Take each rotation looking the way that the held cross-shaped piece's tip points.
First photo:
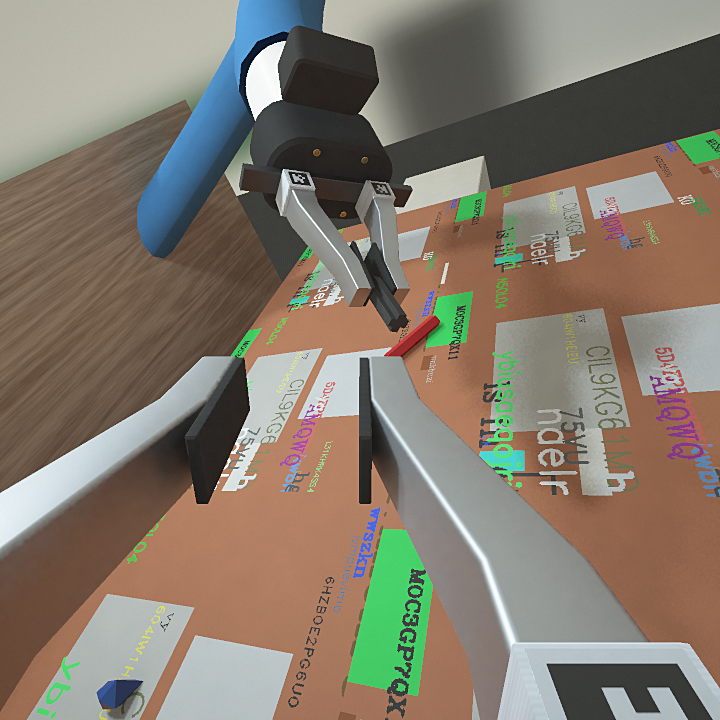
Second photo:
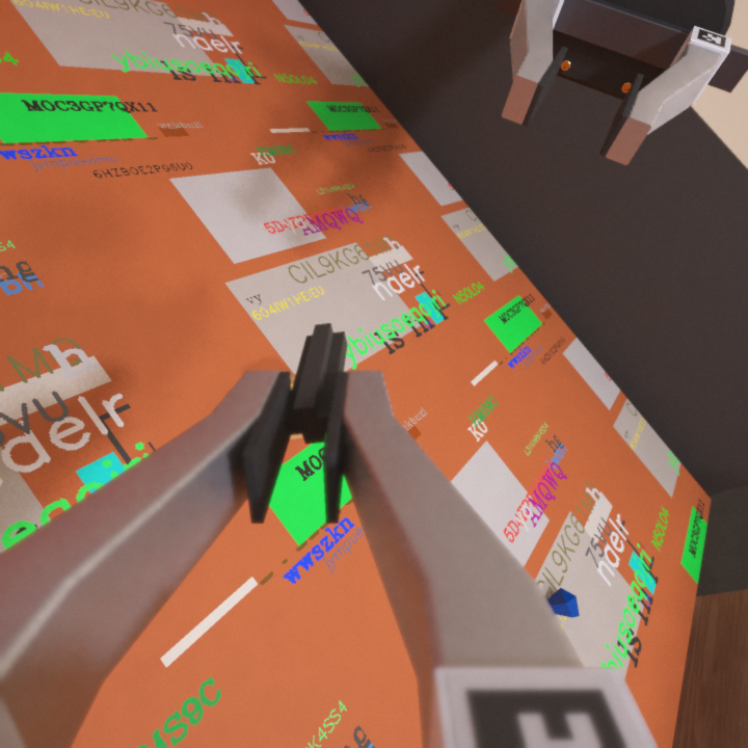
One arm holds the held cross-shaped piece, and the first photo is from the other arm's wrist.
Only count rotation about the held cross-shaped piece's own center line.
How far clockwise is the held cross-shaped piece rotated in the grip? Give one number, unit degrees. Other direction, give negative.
-8.9
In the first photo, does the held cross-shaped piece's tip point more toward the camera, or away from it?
toward
